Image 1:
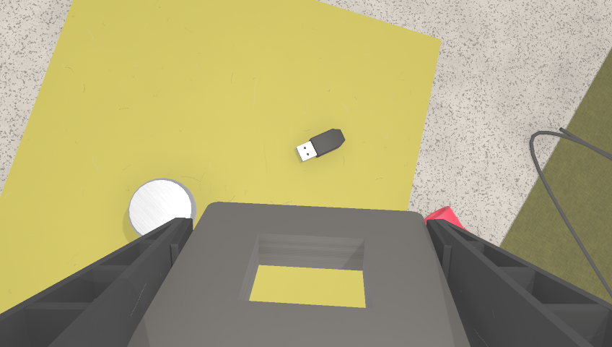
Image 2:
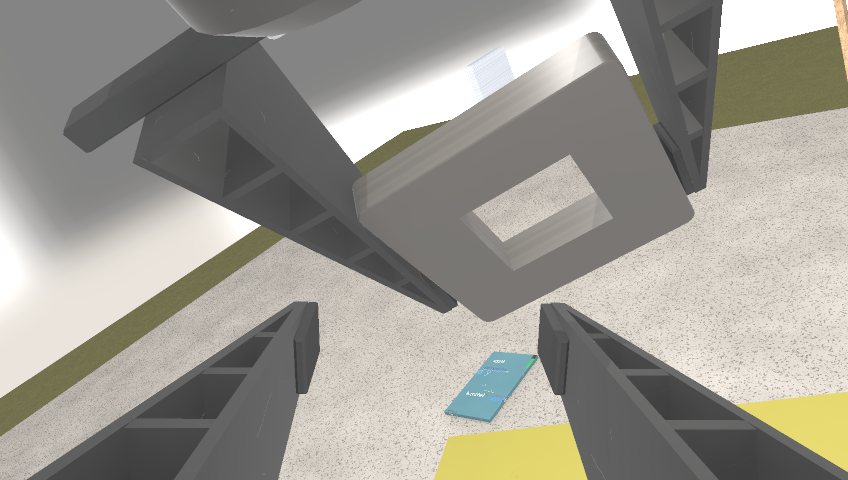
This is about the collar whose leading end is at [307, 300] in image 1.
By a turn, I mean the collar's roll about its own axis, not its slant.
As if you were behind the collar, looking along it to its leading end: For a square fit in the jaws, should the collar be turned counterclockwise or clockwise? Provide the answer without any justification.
Counterclockwise
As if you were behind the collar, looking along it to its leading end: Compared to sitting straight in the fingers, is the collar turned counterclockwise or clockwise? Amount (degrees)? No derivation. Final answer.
4° clockwise
